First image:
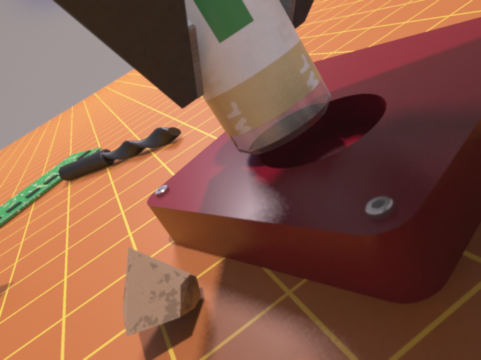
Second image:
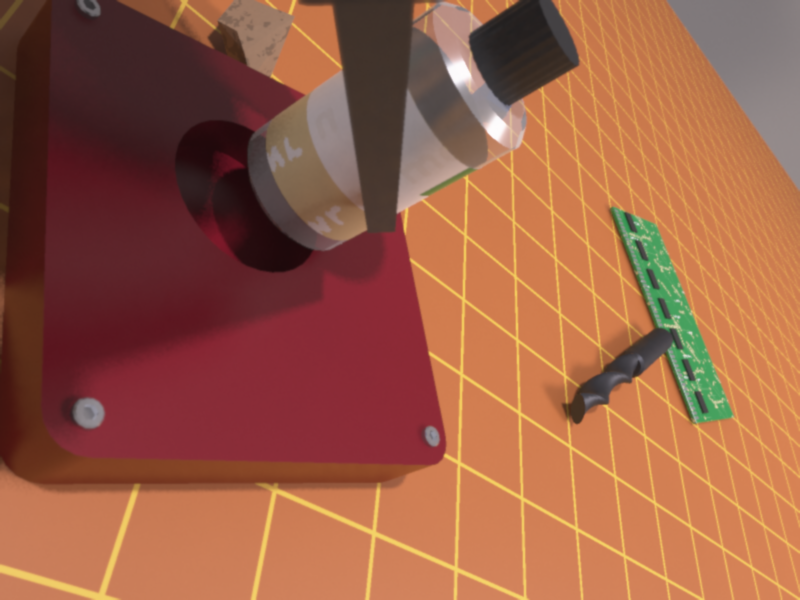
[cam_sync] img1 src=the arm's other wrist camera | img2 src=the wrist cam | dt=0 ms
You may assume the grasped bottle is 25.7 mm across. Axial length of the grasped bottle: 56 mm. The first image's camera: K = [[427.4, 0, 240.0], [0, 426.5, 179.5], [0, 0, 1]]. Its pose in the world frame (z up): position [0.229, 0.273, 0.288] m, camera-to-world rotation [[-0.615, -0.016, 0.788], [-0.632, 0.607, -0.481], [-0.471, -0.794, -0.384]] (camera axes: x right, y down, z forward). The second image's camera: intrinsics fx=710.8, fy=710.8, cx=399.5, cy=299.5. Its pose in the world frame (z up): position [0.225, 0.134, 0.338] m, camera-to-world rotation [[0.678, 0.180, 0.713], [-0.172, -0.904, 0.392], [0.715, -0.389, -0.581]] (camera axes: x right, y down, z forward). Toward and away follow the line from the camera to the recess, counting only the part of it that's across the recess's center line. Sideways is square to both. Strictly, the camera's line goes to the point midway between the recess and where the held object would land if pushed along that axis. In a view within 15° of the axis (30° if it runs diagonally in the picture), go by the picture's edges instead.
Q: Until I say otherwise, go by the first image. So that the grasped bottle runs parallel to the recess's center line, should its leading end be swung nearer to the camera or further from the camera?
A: Further
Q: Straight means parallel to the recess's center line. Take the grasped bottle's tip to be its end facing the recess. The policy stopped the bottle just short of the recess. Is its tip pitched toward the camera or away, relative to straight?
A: Its tip is pitched toward the camera.
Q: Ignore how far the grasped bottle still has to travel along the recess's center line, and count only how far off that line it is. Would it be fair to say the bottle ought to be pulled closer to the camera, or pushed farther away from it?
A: pulled
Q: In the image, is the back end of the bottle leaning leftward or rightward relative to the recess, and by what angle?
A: Leftward, 4°
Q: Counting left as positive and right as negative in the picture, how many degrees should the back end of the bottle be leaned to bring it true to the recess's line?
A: -4°
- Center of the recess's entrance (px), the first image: (319, 128)
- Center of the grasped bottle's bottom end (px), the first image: (286, 128)
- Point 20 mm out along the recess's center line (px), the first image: (282, 50)
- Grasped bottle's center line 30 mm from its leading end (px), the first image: (219, 16)
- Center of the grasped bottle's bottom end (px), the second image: (292, 192)
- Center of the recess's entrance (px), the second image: (252, 194)
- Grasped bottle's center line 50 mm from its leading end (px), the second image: (522, 49)
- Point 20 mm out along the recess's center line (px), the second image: (323, 137)
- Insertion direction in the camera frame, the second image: [-0.72, 0.39, 0.58]
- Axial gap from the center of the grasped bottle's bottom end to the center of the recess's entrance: 2 mm
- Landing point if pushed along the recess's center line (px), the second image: (285, 197)
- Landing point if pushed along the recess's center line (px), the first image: (290, 135)
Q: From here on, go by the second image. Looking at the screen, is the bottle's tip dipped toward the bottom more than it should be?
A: No
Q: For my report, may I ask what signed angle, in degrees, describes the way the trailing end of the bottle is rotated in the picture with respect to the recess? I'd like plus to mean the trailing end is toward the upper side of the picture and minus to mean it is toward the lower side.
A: -5°
